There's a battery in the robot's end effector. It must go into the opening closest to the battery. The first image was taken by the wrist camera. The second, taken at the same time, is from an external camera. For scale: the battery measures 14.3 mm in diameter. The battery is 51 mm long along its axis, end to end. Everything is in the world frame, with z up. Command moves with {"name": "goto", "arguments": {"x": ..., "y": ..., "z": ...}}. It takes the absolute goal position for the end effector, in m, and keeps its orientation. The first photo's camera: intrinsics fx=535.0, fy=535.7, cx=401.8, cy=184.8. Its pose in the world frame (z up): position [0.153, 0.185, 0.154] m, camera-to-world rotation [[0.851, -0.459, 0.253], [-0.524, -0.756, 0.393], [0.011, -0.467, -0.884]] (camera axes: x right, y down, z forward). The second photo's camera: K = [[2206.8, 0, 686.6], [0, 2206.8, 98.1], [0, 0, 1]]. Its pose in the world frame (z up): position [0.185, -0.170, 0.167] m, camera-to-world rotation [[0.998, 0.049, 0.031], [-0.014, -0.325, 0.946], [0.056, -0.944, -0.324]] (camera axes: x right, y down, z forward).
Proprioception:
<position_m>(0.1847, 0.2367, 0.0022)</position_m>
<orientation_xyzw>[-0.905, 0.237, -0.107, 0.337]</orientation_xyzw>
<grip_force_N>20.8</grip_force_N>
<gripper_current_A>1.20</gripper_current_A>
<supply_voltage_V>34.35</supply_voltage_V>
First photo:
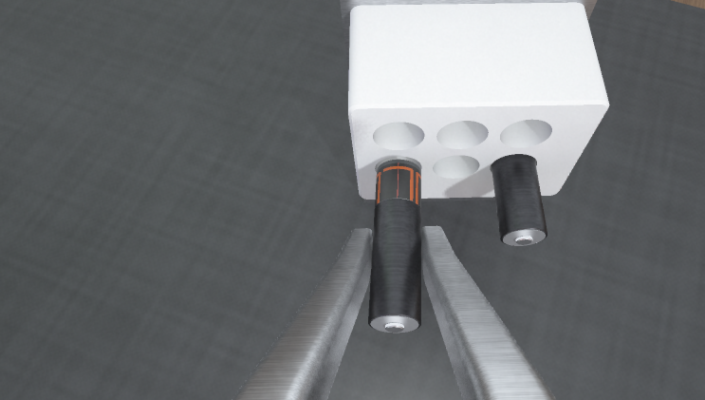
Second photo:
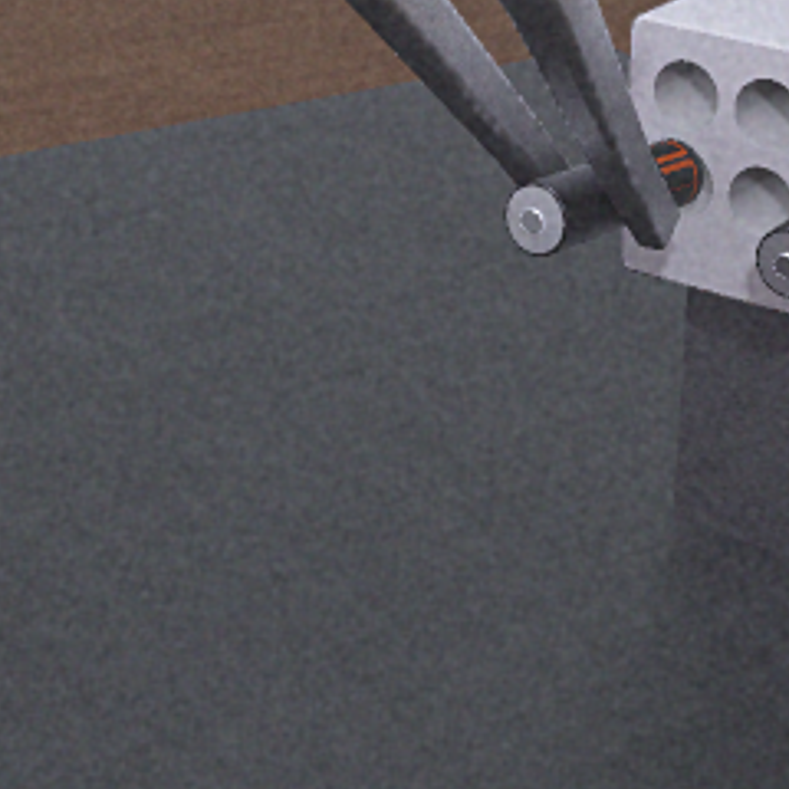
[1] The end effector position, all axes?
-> (0.1847, 0.2367, 0.0022)
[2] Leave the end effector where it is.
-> {"name": "goto", "arguments": {"x": 0.1847, "y": 0.2367, "z": 0.0022}}
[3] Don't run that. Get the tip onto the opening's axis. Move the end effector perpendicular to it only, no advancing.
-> {"name": "goto", "arguments": {"x": 0.1846, "y": 0.2368, "z": -0.0008}}
